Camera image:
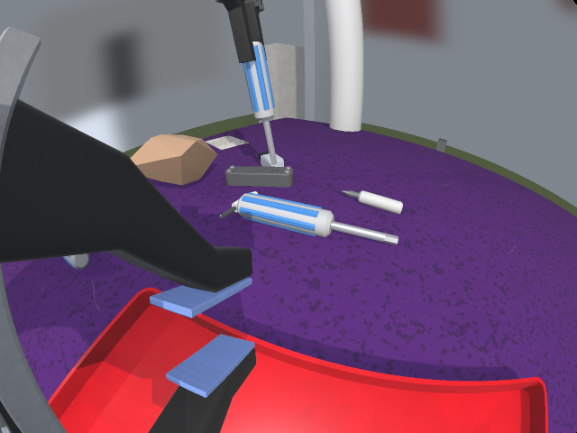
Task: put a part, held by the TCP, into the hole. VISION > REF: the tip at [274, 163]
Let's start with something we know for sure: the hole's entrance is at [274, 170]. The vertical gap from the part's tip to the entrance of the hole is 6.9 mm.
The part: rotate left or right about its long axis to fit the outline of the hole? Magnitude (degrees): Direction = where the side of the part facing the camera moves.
Can't tell exactly from this view: somewhere between 58° left and 20° right. A closer look or another angle would help.

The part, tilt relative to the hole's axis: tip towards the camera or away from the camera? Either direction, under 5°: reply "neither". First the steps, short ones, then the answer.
If it were straight, the part would be seen about 69° from end-on
It's seen about 68° from end-on
Its top leans 69 - 68 = 1° towards the camera, so its tip points away from the camera
Final answer: neither

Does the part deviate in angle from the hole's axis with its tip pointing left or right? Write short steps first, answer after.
Tip at [274, 163]
50 mm back along its center line: [265, 118]
If it were straight, that would be at [272, 117]
The difference has a component of 6.8 px left
At about 1.02 px/mm, that's 6.8 / 1.02 = 6.7 mm
Its top leans asin(6.7 / 50) = 8° that way, so its tip points right
Final answer: Right

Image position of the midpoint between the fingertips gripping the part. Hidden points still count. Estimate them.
[254, 61]

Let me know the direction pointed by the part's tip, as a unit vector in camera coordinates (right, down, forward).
[0.16, 0.79, 0.59]

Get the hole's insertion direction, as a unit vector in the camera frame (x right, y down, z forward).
[0.02, 0.82, 0.57]

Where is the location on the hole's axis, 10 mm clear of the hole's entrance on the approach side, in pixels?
[274, 161]

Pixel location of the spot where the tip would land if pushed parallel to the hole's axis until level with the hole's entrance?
[274, 169]
